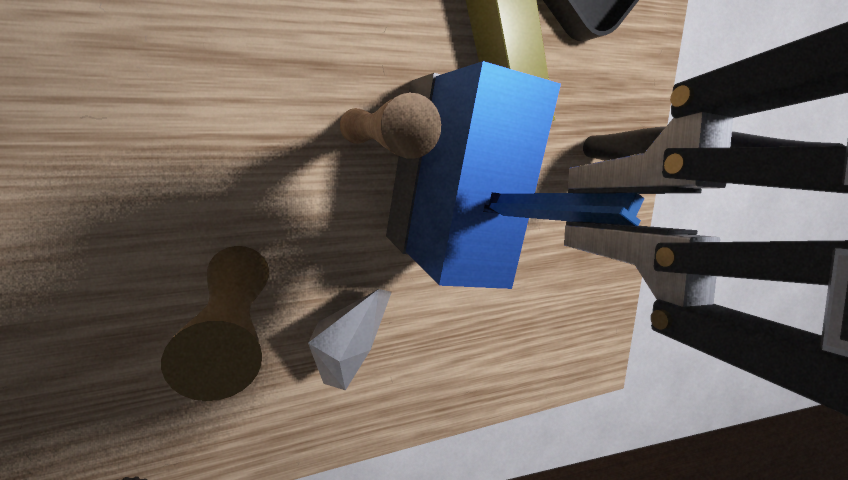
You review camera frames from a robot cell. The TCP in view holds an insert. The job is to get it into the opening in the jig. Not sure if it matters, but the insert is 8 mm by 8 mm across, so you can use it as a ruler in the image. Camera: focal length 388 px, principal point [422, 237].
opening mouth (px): [494, 202]
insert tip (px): [499, 203]
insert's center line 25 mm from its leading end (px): [535, 204]
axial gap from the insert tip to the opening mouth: 1.4 mm
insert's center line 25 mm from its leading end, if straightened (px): [533, 215]
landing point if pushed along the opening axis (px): [498, 203]

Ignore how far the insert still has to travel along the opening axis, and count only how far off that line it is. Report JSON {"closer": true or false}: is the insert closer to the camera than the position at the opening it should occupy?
{"closer": false}

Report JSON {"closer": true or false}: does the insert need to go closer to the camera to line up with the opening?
{"closer": true}

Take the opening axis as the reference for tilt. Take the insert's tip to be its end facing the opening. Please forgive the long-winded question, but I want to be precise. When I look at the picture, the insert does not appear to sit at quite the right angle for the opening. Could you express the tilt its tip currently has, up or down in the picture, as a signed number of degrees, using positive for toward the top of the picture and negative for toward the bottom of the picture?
-9.4°

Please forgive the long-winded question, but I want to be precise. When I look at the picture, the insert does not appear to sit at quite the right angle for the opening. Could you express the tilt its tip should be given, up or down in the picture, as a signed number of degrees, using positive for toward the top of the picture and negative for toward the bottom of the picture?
+9.4°

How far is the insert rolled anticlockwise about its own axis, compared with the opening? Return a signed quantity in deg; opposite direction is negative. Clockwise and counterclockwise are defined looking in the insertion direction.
-22.1

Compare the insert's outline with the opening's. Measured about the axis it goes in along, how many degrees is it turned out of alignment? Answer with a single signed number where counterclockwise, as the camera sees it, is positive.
-22.1 degrees
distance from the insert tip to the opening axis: 2.2 mm
